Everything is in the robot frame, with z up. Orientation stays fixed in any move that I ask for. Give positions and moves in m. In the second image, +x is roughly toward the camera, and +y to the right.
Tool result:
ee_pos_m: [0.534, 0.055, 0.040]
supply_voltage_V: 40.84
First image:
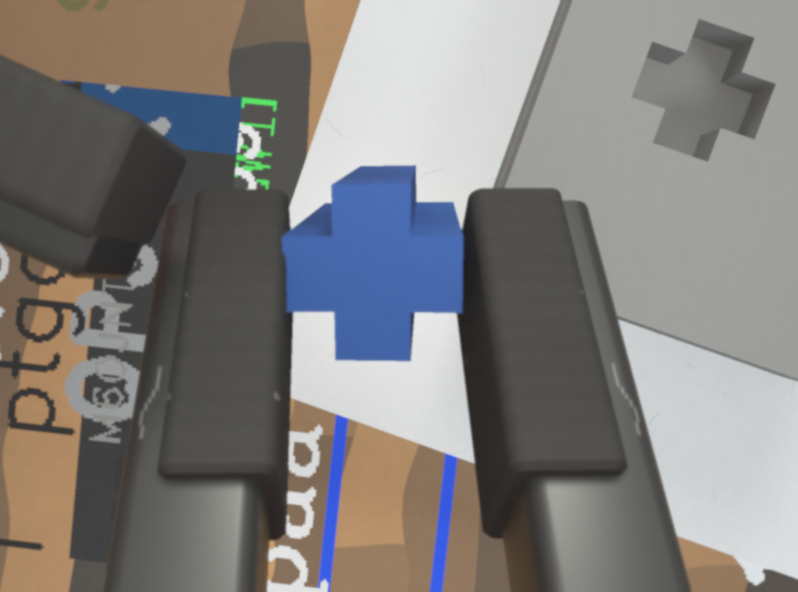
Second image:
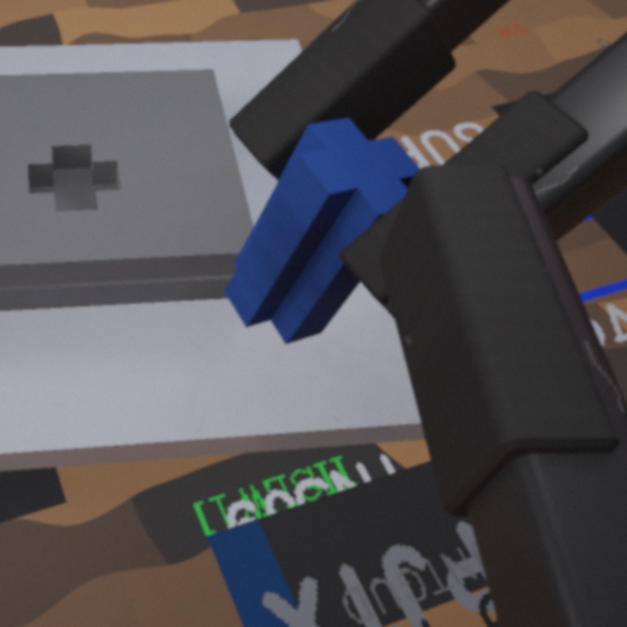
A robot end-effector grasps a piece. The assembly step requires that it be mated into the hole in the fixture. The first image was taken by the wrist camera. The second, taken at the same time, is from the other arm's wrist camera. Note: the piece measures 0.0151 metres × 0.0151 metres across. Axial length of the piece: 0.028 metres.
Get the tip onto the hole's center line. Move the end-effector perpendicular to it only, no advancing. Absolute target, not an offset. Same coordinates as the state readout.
[0.507, 0.023, 0.040]

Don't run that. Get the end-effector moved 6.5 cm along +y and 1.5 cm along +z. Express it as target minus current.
[0.000, 0.065, 0.015]
